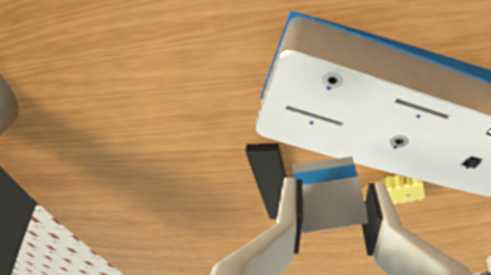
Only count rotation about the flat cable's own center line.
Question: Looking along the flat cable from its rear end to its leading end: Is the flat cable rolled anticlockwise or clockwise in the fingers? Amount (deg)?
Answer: 9° anticlockwise
